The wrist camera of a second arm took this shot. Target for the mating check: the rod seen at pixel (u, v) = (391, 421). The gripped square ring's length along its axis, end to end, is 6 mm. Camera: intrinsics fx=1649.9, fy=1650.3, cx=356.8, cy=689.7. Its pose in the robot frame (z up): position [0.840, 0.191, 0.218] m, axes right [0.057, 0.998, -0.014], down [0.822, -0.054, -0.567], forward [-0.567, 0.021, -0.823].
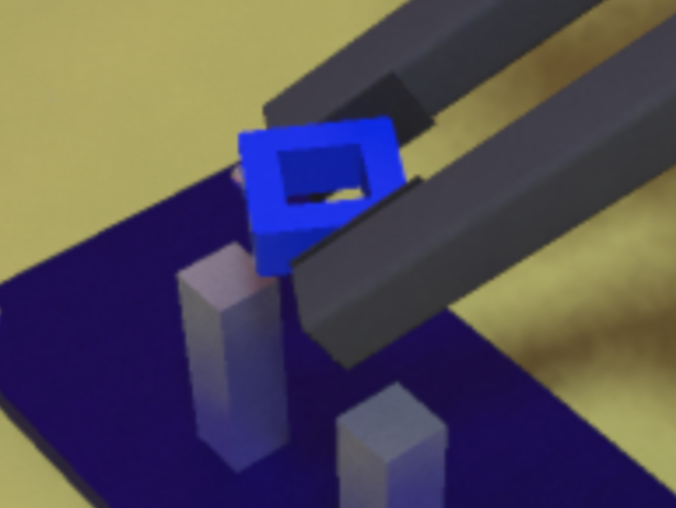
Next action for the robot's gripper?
Turn the gripped square ring 31° counterclockwise, as seen from its back end. Shift the gripped square ring 7.2 mm right and 23.9 mm toward the camera. Then guide it straight on.
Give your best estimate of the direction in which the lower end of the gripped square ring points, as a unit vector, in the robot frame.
[0.00, 0.00, -1.00]
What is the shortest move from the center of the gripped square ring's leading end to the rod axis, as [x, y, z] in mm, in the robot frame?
[24.2, 6.2, 0.0]
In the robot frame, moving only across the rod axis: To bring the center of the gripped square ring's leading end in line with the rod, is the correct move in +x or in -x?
+x
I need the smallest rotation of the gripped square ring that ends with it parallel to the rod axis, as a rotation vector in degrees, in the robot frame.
[0, 0, 0]
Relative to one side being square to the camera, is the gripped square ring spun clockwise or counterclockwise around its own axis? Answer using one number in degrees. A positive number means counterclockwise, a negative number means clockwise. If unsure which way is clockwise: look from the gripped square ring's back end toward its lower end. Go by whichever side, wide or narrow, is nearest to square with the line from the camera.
6
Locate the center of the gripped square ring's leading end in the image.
(325, 219)
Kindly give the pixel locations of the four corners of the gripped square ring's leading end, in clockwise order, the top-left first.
(240, 177), (390, 162), (414, 262), (257, 279)
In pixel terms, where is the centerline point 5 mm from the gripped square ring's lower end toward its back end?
(324, 184)
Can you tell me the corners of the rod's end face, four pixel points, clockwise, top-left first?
(336, 418), (396, 382), (446, 425), (386, 462)
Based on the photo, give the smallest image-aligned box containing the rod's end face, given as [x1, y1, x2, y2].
[336, 382, 446, 462]
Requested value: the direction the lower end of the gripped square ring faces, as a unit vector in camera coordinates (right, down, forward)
[0.01, 0.57, 0.82]
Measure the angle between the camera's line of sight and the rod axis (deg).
44
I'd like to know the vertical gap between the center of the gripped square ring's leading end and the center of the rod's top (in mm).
9.3
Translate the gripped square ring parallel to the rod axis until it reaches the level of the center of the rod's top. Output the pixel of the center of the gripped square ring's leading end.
(327, 280)
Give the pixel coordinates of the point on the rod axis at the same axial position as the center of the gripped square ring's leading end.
(391, 362)
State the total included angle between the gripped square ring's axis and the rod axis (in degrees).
0
